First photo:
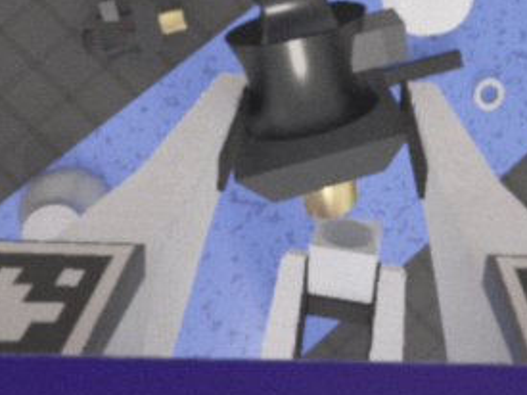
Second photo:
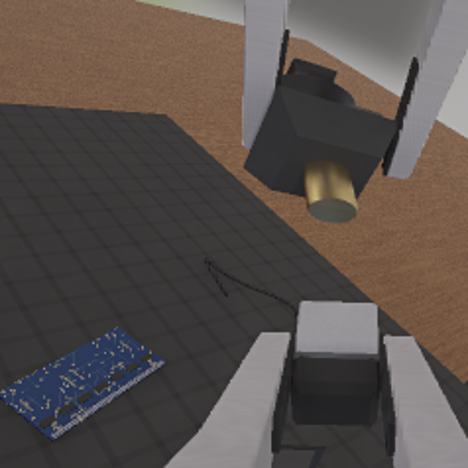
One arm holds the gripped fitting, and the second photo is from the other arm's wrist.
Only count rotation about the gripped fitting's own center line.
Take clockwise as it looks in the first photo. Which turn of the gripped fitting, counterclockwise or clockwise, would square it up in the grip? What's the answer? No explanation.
Clockwise
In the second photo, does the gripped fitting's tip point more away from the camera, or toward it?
Toward
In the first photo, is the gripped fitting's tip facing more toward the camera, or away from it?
Away
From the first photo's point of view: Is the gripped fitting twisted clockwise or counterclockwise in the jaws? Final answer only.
Counterclockwise
